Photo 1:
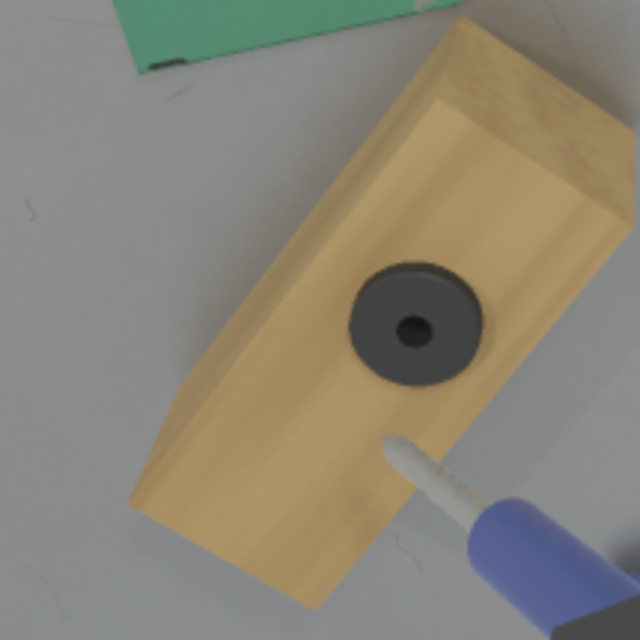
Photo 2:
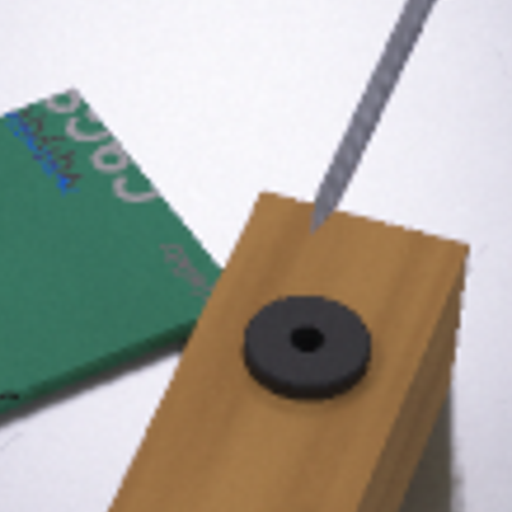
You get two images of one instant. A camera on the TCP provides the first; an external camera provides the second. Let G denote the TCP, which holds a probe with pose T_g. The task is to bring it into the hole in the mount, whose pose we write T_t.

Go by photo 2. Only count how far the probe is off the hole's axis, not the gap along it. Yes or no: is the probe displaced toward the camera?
Yes
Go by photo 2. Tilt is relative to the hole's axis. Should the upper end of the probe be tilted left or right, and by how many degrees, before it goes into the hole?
Left, 19.2 degrees
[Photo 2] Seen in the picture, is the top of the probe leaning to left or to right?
right
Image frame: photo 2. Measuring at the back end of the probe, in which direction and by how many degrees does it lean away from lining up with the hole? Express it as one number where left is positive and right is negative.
-19.2°
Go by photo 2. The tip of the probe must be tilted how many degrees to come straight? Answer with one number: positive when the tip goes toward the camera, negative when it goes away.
-26.2°
